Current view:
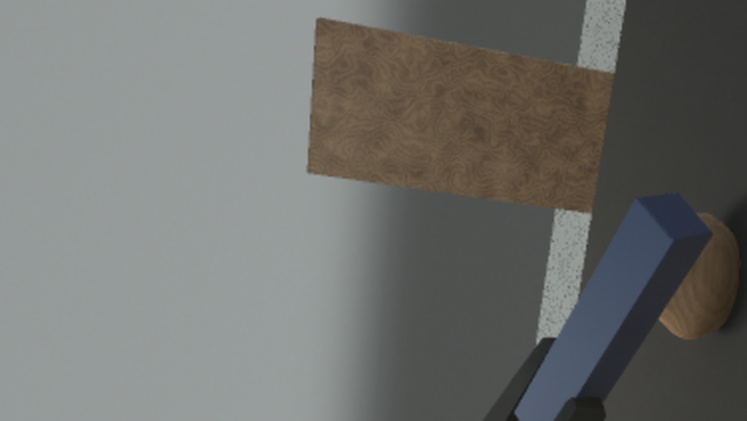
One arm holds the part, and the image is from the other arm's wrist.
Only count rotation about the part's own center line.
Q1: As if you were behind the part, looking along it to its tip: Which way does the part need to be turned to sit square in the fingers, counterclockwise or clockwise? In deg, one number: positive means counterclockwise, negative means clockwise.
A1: 19
